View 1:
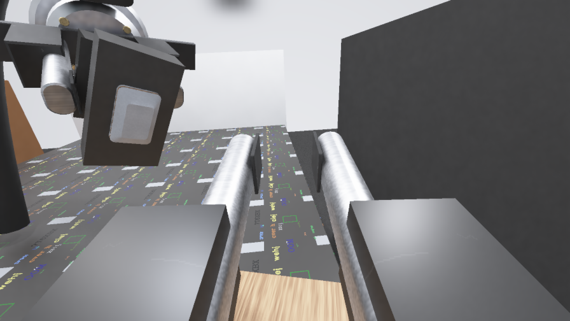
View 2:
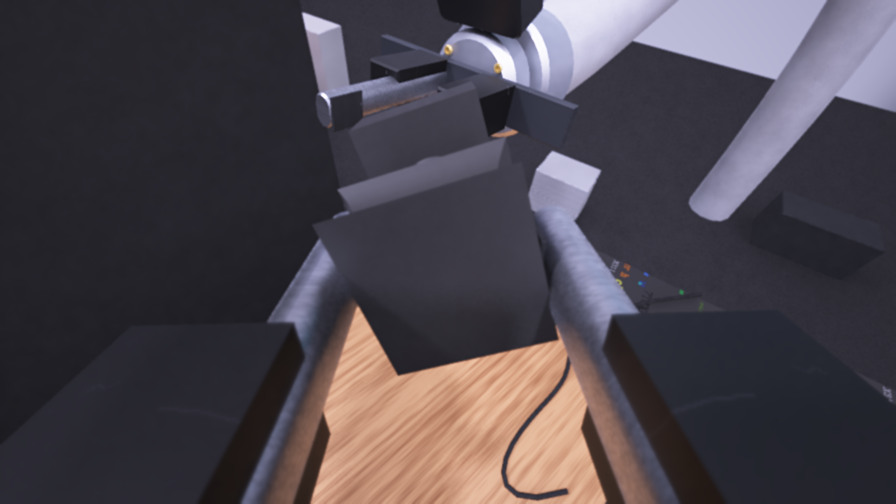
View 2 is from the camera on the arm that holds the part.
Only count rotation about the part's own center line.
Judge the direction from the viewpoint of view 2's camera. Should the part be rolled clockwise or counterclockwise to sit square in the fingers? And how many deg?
clockwise, 16°

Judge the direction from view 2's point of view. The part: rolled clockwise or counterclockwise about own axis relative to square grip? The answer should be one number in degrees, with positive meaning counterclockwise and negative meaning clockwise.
16

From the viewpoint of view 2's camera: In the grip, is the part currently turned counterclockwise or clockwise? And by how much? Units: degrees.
counterclockwise, 16°

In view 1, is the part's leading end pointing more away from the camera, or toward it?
toward

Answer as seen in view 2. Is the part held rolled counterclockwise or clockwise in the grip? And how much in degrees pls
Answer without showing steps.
counterclockwise, 16°
